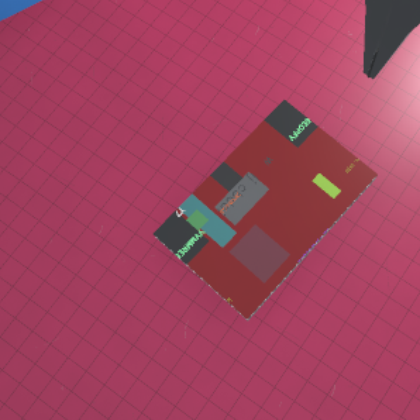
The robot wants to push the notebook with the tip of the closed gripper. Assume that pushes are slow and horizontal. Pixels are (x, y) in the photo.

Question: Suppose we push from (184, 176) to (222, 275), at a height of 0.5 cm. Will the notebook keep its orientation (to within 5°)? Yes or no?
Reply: No
